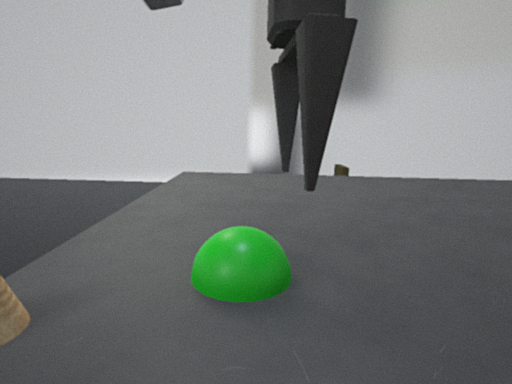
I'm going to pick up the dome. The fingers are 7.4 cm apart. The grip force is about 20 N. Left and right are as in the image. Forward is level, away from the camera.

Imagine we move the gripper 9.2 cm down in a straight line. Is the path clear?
No
